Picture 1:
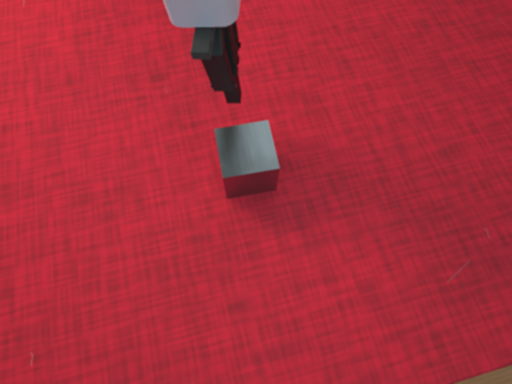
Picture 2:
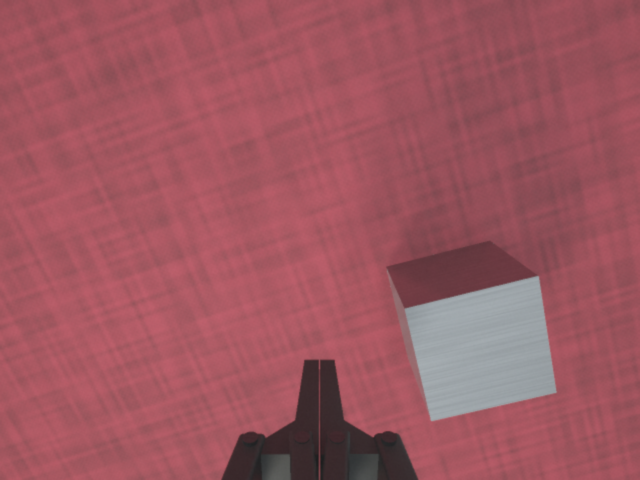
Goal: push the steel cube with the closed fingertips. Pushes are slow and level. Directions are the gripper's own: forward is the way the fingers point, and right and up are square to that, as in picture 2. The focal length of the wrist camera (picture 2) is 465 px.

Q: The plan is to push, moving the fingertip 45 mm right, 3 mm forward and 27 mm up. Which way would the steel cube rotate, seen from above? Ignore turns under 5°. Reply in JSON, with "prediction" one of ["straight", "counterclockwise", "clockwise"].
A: {"prediction": "clockwise"}

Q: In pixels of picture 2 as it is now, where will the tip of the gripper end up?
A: (440, 308)

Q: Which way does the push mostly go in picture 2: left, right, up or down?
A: right

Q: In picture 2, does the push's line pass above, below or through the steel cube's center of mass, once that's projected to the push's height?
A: Above it

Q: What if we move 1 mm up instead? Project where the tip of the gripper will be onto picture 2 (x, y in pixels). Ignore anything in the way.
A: (319, 370)
